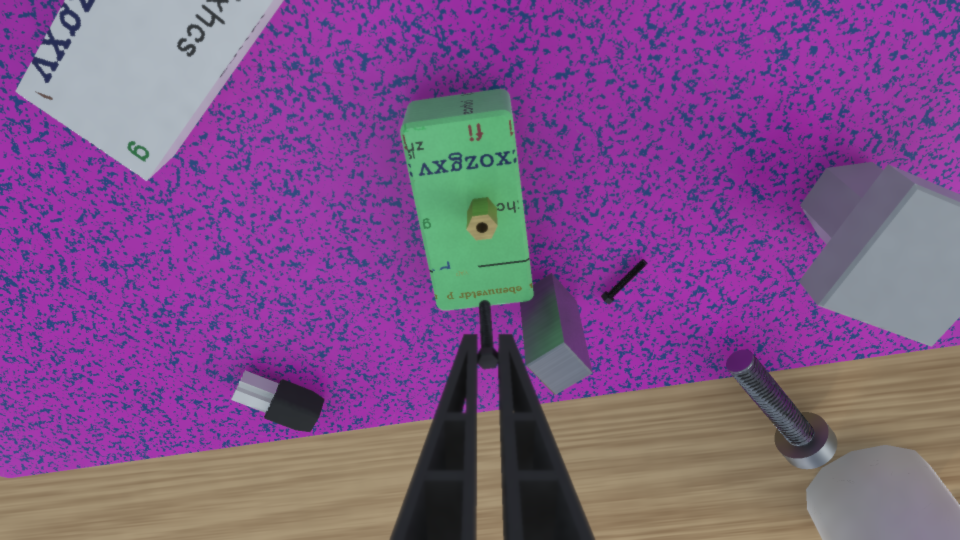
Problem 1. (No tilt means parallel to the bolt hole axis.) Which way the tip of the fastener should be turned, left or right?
It should be turned to the right.
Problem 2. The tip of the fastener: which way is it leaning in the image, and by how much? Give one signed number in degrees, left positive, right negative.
1.7°
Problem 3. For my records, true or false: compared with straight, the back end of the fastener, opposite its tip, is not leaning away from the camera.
False
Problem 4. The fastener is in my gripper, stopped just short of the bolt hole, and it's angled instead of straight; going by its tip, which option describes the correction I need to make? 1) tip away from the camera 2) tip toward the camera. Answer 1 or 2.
1
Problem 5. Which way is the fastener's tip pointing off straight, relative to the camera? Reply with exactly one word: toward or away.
toward
